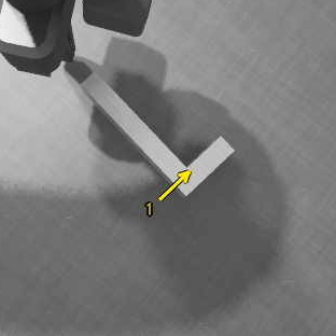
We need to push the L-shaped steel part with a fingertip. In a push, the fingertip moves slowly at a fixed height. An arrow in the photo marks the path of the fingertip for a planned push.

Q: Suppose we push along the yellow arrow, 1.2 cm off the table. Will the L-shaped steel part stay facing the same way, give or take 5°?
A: No.
